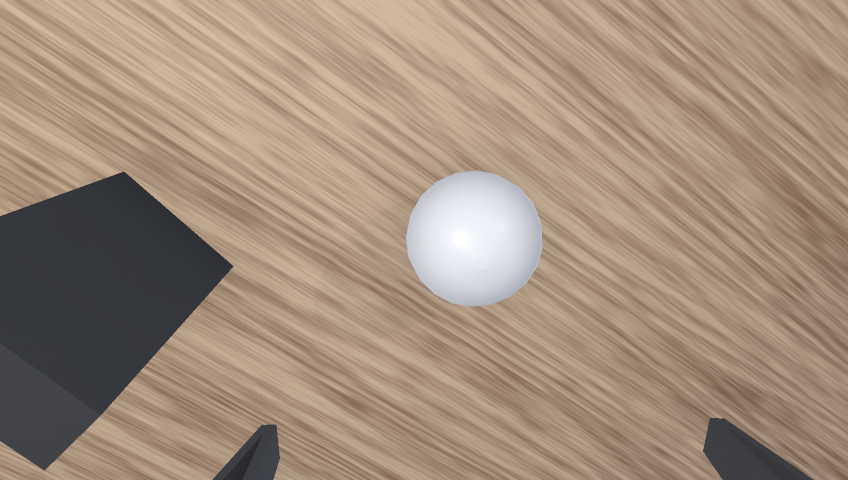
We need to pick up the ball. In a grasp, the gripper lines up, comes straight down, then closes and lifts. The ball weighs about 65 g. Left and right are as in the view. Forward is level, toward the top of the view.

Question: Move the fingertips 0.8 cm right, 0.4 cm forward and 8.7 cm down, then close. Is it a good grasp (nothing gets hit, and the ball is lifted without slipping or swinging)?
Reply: No.
